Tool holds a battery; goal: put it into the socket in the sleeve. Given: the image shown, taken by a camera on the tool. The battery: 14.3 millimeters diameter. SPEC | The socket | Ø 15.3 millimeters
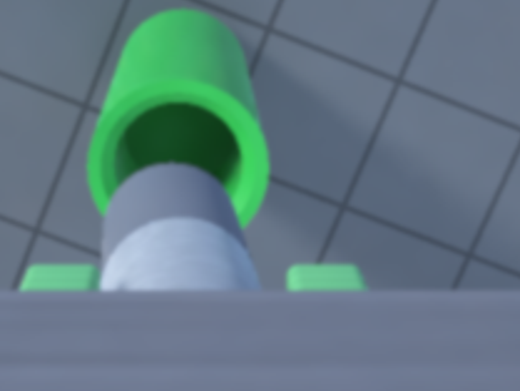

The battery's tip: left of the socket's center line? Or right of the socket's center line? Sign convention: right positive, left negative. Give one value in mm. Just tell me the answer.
-0.4
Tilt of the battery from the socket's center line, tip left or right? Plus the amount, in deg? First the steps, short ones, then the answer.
Tip at [170, 227]
10 mm back along its center line: [175, 261]
If it were straight, that would be at [168, 262]
The difference has a component of 6.6 px right
At about 10.27 px/mm, that's 6.6 / 10.27 = 0.6 mm
Its rear end leans asin(0.6 / 10) = 3° that way, so its tip points left
Answer: 3 deg left
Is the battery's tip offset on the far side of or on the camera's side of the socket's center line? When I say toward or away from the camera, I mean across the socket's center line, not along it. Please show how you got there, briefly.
Tip at [170, 227], socket at [178, 168]
Gap along the axis ≈ 12.4 mm
Pushed straight in, it lands at [172, 192]
Its miss has a component of 24.2 px away from the camera
Scale that way ≈ 8.25 px/mm
Offset = 24.2 / 8.25 = 2.9 mm
Answer: far side
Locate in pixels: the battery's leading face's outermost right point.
[237, 229]
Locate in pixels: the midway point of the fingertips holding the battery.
[194, 358]
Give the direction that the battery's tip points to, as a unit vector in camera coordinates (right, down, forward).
[-0.06, -0.17, 0.98]
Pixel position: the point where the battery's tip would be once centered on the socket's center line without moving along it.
[176, 201]
